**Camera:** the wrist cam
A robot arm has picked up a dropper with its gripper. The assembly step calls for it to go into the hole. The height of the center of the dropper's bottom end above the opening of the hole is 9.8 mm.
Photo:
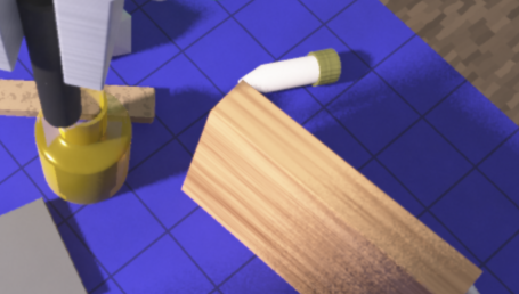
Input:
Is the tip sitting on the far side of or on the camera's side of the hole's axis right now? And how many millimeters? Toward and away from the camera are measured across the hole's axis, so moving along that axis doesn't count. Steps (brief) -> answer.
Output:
Tip at [65, 129], hole at [81, 102]
Gap along the axis ≈ 9.8 mm
Pushed straight in, it lands at [66, 141]
Its miss has a component of 36.7 px towards the camera
Scale that way ≈ 2.4 px/mm
Offset = 36.7 / 2.4 = 15.3 mm
=> Camera's side, 15.3 mm

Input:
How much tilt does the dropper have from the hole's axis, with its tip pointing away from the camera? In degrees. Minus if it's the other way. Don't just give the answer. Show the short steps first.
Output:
Tip at [65, 129]
50 mm back along its center line: [54, 61]
If it were straight, that would be at [54, 52]
The difference has a component of 9.2 px towards the camera
At about 3.15 px/mm, that's 9.2 / 3.15 = 2.9 mm
Its back end leans asin(2.9 / 50) = 3° that way, so its tip points away from the camera
=> 3

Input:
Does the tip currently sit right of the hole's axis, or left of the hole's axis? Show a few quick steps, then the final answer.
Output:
Tip at [65, 129], hole at [81, 102]
Gap along the axis ≈ 9.8 mm
Pushed straight in, it lands at [66, 141]
Its miss has a component of 18.3 px left
Scale that way ≈ 2.65 px/mm
Offset = 18.3 / 2.65 = 6.9 mm
=> Left
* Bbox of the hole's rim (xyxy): [59, 83, 103, 122]
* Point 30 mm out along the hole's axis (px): [78, 60]
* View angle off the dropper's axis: 22°
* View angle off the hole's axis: 28°
